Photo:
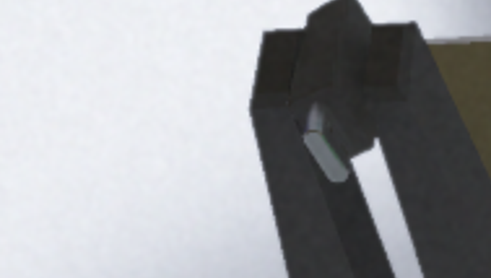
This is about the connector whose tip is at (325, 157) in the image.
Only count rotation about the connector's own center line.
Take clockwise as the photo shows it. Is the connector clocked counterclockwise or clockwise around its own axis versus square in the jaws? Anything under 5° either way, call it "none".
counterclockwise
